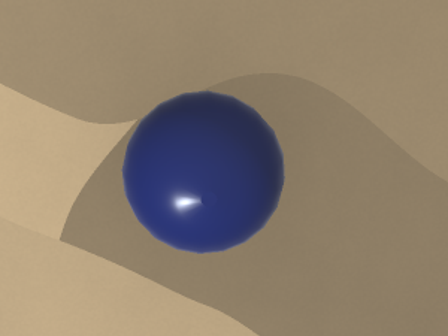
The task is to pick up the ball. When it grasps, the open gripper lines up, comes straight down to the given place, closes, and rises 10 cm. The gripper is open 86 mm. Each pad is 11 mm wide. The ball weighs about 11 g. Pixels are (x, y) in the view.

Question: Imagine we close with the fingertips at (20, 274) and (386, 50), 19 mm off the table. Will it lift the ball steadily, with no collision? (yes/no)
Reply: yes
